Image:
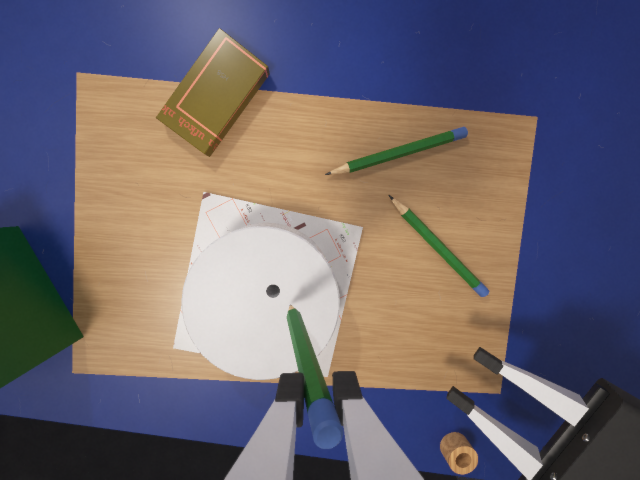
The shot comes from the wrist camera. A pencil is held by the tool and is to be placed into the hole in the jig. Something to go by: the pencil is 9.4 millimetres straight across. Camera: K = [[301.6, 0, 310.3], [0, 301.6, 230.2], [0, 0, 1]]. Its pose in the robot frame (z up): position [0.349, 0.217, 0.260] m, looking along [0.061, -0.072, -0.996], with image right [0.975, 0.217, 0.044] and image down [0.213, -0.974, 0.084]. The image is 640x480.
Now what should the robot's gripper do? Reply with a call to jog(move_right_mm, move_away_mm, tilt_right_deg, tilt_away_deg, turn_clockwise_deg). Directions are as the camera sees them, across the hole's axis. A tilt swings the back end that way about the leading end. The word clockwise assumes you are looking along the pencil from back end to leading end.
jog(-13.7, -7.3, -7, 1, 0)
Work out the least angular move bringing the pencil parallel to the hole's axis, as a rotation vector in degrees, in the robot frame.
[2, -6, 0]
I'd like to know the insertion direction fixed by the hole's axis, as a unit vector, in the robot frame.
[0.00, 0.00, -1.00]
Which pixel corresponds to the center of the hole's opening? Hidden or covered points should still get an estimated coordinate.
(273,291)
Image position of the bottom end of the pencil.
(290,304)
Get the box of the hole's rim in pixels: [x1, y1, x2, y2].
[266, 284, 280, 297]
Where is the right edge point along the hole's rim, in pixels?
(279,292)
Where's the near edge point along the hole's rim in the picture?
(274,284)
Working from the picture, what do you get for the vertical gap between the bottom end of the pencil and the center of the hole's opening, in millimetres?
2.0
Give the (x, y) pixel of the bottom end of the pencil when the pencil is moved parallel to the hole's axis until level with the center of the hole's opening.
(290,304)
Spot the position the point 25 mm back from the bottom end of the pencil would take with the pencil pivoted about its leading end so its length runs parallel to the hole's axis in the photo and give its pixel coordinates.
(289,318)
